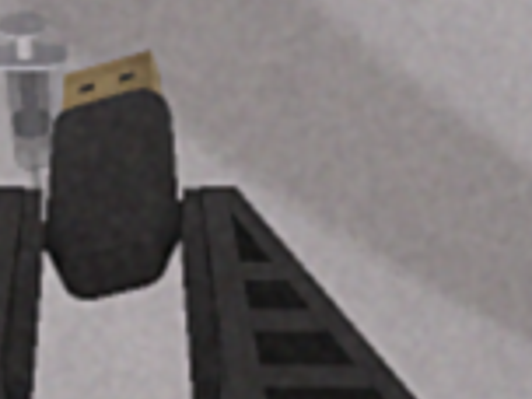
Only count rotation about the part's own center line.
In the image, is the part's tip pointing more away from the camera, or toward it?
away
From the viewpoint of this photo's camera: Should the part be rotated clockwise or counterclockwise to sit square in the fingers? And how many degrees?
clockwise, 18°
